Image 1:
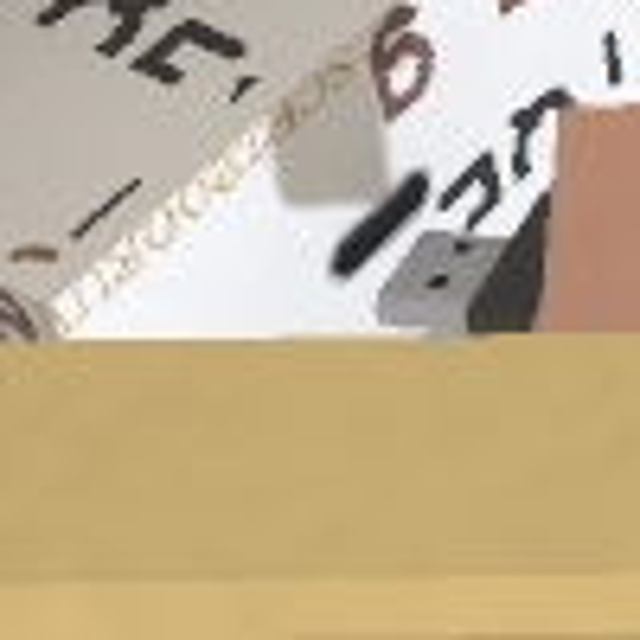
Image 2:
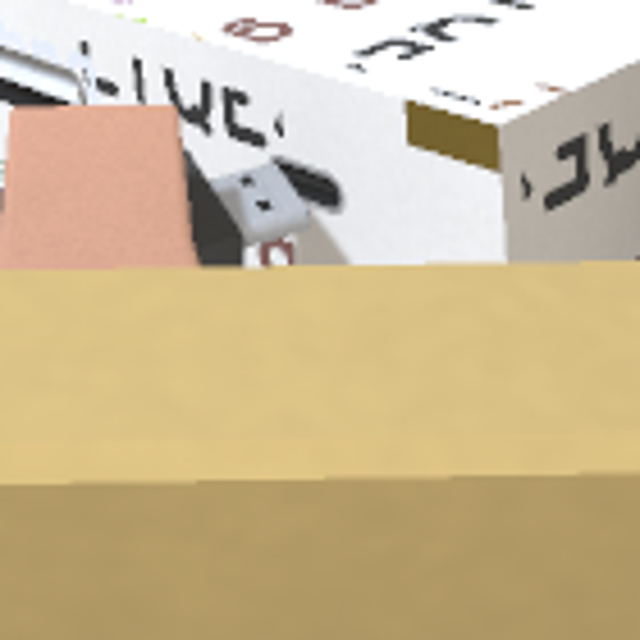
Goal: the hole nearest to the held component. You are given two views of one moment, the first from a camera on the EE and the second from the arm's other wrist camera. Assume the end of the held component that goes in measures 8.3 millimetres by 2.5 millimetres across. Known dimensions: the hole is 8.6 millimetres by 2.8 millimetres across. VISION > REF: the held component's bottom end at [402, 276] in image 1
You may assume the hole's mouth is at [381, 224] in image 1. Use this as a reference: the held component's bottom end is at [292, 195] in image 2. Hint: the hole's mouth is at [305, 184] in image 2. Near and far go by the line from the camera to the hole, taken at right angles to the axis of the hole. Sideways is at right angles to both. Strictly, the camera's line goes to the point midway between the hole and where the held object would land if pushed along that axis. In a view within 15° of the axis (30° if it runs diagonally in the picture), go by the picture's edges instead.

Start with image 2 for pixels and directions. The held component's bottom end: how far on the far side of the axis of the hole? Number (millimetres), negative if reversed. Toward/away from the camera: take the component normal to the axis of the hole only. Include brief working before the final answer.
Image 2: tip at [292, 195], hole at [305, 184]
Image 1: tip at [402, 276], hole at [381, 224]
Let g be the gap along the axis, d the offset away from image 2's camera, and s the offset downward in image 2
s ≈ 0.4 mm
In image 2 it looks 1.3 mm out along the axis: 0.8 g + 0.6 d = 1.3
In image 1 it looks 2.2 mm across the axis (down is positive): -1.0 d - 0.03 s = 2.2
Solving: g = 3.3 mm, d = -2.2 mm
Answer: -2.2
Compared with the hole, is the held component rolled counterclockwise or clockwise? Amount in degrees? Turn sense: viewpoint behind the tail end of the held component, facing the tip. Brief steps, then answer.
Across its tip, its midline runs from [292, 183] to [293, 207]
Matched to the hole, that would run from [291, 181] to [294, 208]
So it's rolled about 13° clockwise
Answer: clockwise, 13 degrees
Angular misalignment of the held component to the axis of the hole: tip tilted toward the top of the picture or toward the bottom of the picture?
down
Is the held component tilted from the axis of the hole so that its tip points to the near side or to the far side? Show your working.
If it were straight, the held component would be seen about 53° from end-on
It's seen about 72° from end-on
Its tail end leans 72 - 53 = 19° to the far side, so its tip points to the near side
Answer: near side
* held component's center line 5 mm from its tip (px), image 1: [479, 285]
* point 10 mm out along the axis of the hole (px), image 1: [506, 285]
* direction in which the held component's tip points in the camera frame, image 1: [-0.96, -0.05, 0.28]
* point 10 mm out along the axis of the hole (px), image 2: [217, 224]
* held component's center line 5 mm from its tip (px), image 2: [237, 210]
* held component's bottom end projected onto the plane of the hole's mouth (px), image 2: [322, 182]
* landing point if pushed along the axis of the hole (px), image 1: [360, 255]
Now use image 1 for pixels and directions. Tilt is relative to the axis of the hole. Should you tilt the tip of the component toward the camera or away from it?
away
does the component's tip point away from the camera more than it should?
no
